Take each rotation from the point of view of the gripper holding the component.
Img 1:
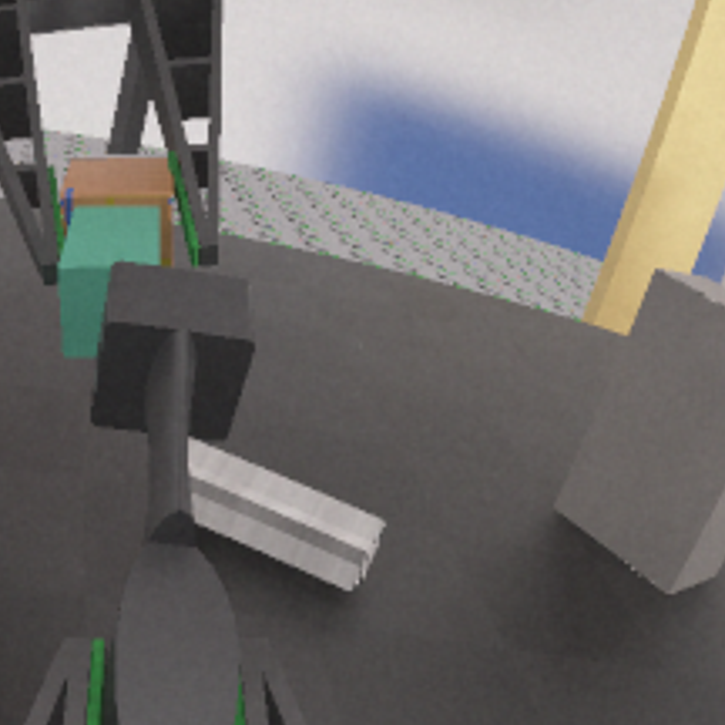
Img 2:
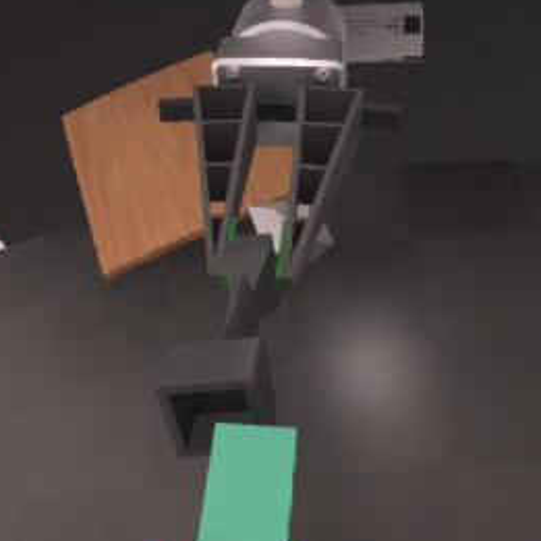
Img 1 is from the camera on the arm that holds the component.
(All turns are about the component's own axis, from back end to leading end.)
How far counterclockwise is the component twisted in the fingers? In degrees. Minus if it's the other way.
-10
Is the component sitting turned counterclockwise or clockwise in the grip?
Clockwise
